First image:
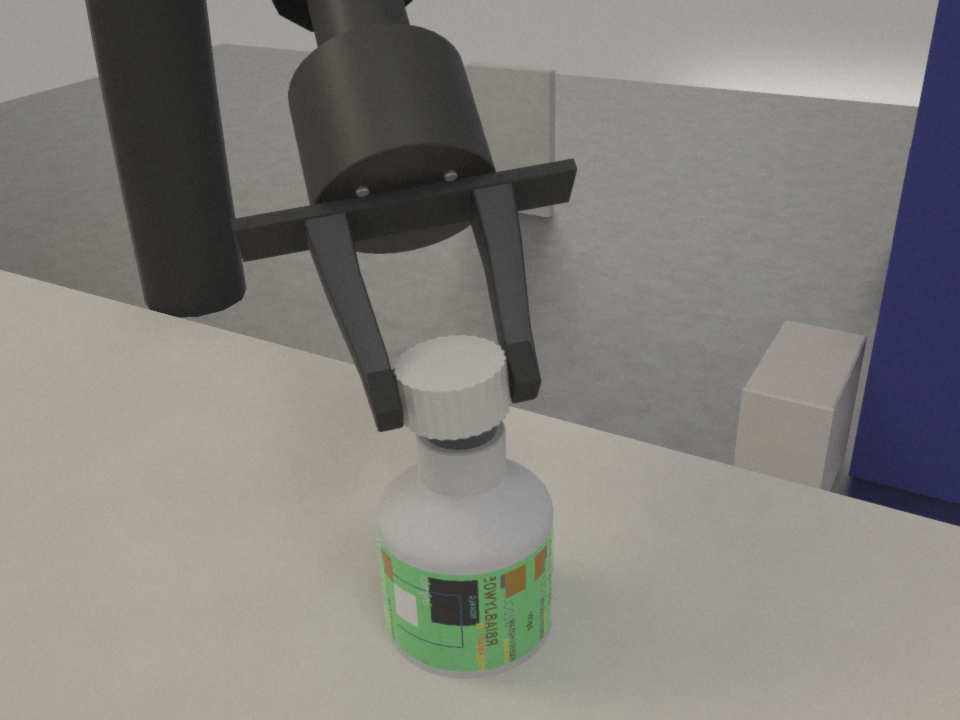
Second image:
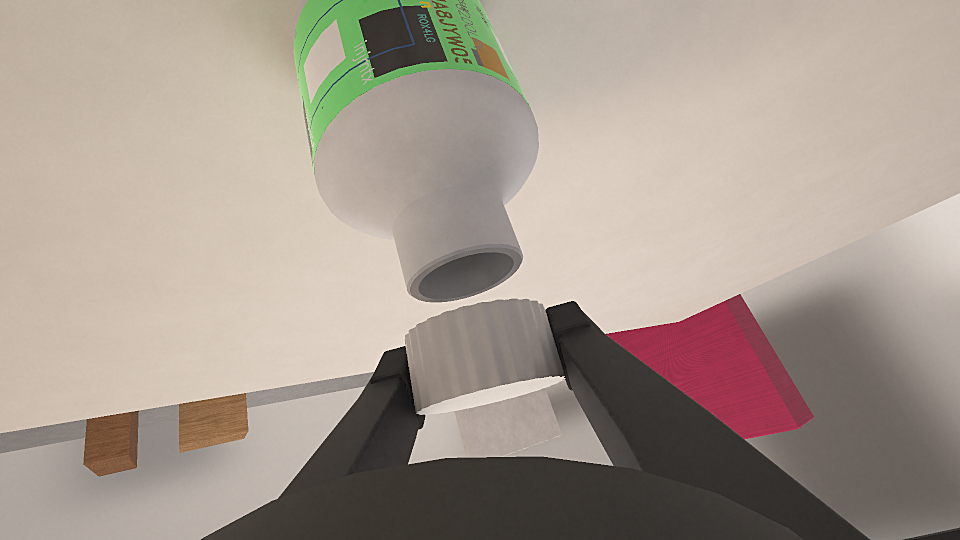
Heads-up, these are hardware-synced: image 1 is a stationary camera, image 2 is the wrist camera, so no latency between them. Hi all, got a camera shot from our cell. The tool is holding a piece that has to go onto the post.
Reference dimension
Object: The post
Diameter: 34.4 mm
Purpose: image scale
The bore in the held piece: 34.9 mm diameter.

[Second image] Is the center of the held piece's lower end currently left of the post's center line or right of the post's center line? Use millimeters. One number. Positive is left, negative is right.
1.8
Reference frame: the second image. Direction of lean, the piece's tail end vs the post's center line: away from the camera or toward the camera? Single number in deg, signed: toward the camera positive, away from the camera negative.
0
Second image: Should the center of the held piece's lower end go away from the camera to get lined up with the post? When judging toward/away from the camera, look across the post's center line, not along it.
no
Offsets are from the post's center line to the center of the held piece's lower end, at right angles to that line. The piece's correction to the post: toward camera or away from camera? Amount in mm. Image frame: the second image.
Toward camera, 5.7 mm.
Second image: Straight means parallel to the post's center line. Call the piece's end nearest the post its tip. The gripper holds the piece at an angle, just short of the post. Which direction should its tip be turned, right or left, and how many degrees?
Left, 4 degrees
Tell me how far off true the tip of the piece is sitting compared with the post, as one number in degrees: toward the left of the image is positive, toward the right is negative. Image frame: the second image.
-4°
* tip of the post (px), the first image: (460,428)
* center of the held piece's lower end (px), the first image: (455,408)
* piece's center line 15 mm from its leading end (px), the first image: (451,373)
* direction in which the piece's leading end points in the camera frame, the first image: [0.10, 0.86, 0.49]
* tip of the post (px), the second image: (466,277)
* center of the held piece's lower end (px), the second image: (475,325)
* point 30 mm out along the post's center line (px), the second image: (499,380)
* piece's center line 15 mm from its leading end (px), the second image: (487,378)
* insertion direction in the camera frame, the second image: [-0.29, -0.88, 0.39]
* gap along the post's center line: 12.7 mm
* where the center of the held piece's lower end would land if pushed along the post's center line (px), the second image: (463,286)
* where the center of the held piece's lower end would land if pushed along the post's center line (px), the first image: (457,437)
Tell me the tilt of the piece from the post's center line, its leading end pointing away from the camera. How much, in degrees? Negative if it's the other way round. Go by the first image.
1
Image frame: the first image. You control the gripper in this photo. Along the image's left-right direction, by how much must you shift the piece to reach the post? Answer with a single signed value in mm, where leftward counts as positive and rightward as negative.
-1.3 mm
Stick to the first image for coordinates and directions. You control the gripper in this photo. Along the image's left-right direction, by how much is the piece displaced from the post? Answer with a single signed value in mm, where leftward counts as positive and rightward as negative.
+1.3 mm
